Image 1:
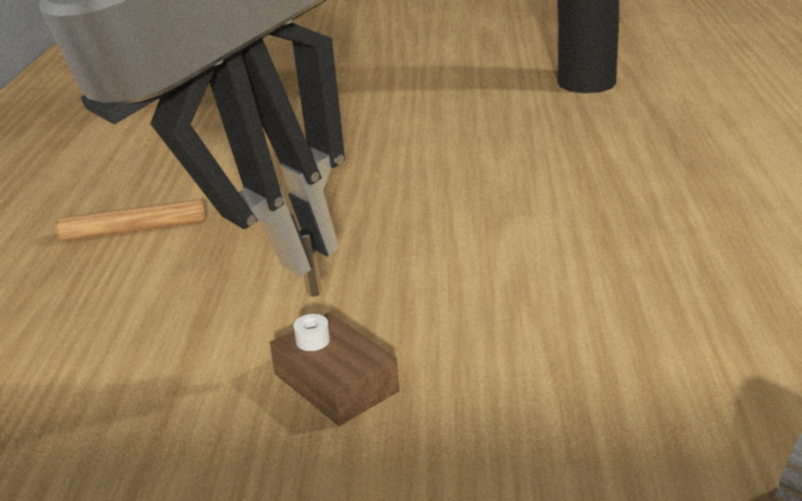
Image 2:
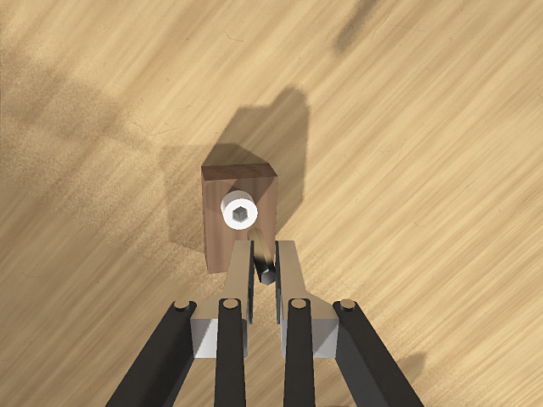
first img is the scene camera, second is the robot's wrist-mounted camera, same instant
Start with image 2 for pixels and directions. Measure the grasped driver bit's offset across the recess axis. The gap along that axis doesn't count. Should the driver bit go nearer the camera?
Yes

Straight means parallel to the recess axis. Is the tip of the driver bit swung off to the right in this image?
Yes.

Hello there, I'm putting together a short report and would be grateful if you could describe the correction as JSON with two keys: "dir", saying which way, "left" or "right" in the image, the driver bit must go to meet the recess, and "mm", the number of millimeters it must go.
{"dir": "left", "mm": 2.6}
